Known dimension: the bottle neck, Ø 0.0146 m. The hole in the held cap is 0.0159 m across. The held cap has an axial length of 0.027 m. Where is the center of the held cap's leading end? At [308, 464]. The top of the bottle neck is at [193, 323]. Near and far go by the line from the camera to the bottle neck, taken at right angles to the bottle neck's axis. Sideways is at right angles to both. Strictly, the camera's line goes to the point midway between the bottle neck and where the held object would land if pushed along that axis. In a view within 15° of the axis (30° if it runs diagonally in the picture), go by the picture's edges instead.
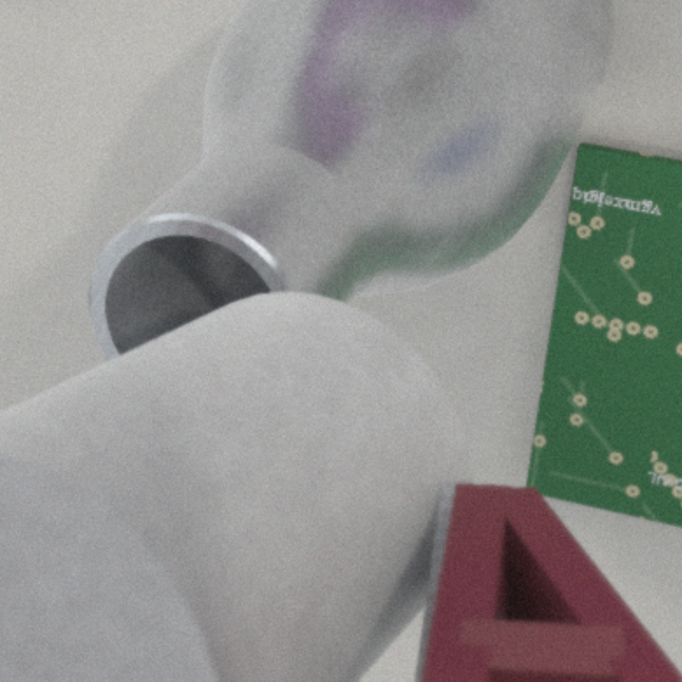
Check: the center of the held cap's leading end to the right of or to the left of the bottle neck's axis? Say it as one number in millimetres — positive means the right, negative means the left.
+10.5
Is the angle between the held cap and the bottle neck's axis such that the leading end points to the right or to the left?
right
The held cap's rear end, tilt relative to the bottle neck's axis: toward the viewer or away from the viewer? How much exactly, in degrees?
toward, 3°
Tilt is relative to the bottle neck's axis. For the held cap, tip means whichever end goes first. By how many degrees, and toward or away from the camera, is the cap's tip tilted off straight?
3 degrees, away from the camera.
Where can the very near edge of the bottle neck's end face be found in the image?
[251, 241]
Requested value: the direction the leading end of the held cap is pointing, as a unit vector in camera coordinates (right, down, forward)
[0.38, -0.18, 0.91]
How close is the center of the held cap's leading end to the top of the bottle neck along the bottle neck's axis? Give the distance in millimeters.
8.9 mm
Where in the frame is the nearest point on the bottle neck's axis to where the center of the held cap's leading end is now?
[132, 389]
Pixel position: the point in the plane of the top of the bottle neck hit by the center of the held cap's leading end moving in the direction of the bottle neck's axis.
[353, 391]
